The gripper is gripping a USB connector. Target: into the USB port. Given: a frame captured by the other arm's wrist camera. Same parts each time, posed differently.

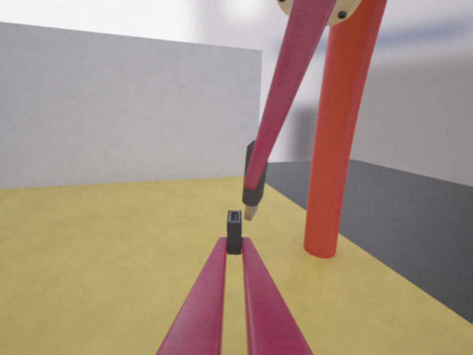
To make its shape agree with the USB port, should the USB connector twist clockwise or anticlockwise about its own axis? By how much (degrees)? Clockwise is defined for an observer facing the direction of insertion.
anticlockwise, 22.2°
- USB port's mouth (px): (234, 216)

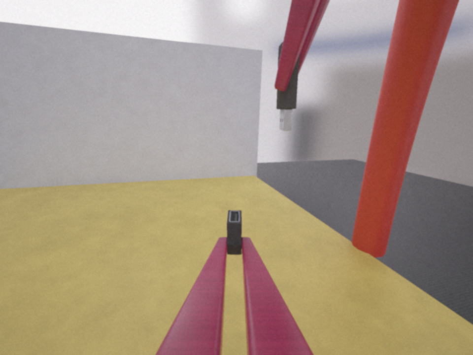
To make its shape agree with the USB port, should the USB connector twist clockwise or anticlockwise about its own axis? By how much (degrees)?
clockwise, 2.0°
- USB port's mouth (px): (234, 216)

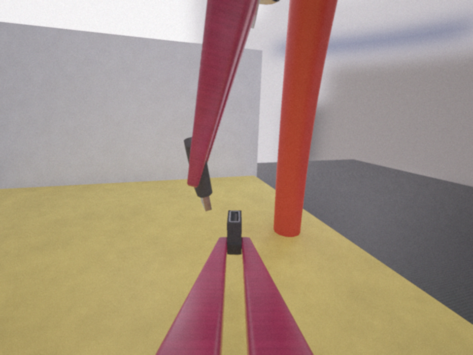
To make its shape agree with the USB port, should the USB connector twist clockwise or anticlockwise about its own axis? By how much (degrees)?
clockwise, 21.2°
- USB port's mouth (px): (234, 216)

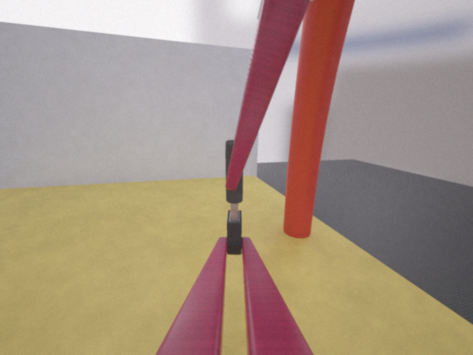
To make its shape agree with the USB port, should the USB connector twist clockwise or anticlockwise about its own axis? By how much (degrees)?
0.0°
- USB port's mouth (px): (234, 216)

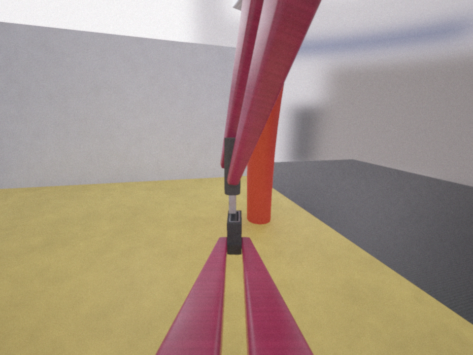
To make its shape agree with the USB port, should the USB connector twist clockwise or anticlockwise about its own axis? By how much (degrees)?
clockwise, 3.4°
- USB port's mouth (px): (234, 216)

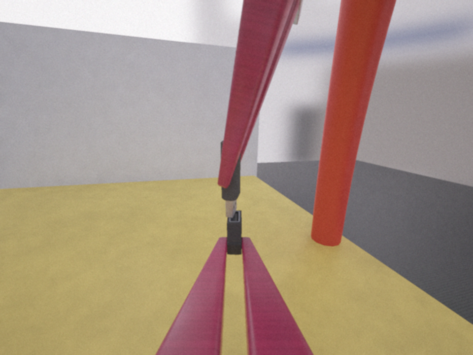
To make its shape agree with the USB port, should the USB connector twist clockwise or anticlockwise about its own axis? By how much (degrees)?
anticlockwise, 10.7°
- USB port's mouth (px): (234, 216)

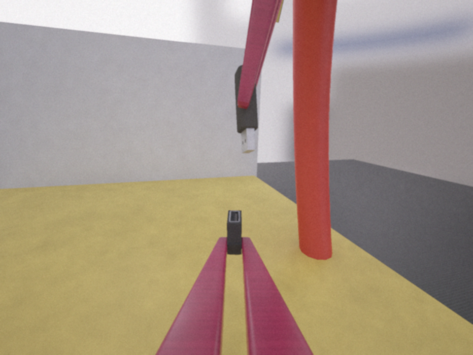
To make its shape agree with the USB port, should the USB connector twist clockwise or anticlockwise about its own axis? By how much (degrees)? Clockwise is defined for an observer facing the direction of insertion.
clockwise, 14.9°
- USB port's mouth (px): (234, 216)

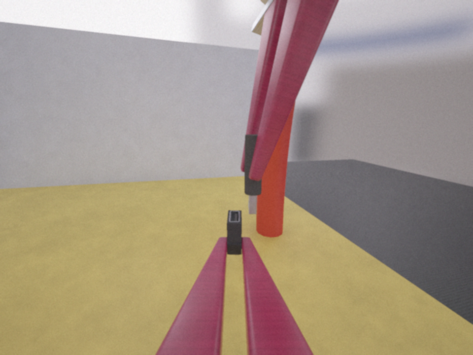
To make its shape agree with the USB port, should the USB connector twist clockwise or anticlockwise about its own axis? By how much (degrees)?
anticlockwise, 0.5°
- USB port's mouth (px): (234, 216)
